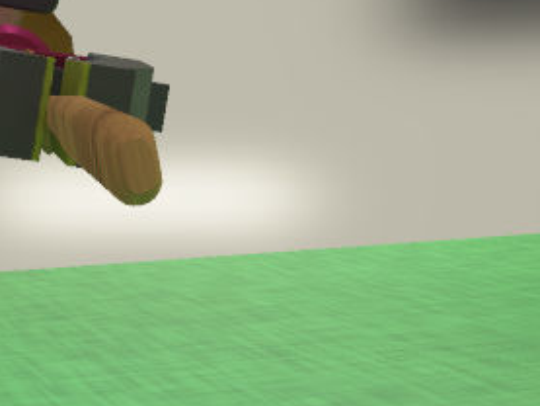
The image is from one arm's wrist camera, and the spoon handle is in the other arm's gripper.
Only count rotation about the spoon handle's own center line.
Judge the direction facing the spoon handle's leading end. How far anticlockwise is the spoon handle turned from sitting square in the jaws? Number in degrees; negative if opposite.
21
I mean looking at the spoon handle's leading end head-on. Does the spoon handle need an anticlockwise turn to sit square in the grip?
no
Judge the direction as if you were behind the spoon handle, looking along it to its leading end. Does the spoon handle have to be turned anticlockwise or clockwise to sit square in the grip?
anticlockwise
